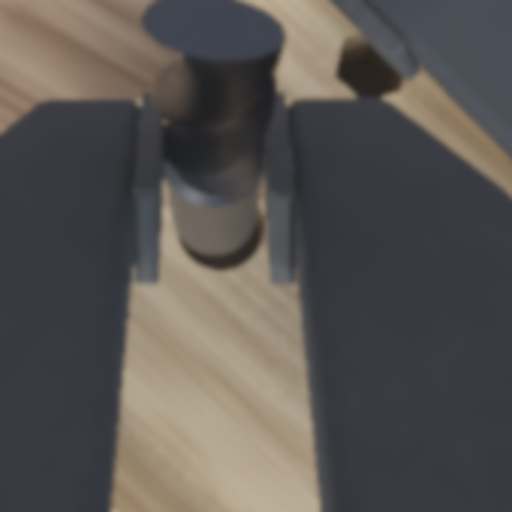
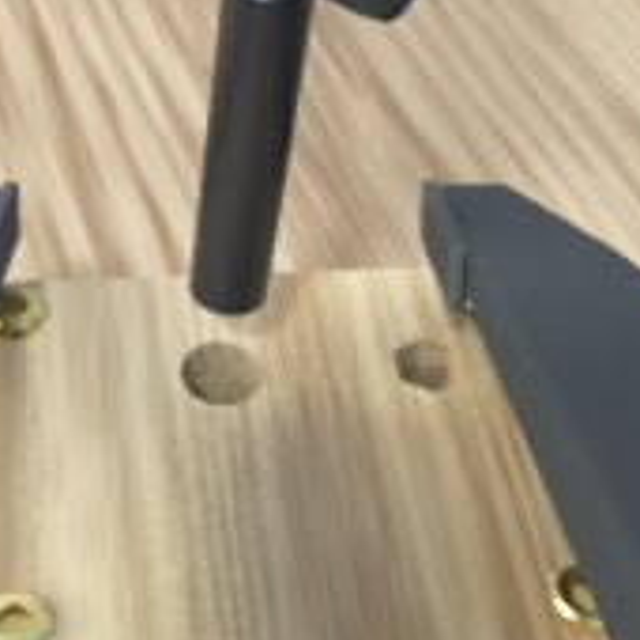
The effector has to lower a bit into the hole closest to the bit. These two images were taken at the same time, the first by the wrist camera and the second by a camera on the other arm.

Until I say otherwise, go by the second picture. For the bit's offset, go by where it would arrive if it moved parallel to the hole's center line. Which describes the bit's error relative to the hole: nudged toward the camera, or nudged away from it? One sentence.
It's nudged away from the camera.

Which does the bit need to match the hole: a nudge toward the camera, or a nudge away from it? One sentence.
It needs a nudge toward the camera.

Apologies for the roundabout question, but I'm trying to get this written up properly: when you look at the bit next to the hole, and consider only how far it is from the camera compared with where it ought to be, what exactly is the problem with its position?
It's too far from the camera

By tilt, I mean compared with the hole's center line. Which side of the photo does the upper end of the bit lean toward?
The right.

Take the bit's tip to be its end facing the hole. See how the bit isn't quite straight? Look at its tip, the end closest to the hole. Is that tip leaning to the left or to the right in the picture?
Left

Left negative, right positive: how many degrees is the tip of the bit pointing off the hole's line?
-1.9°

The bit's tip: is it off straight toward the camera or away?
Toward, by 2.6°.
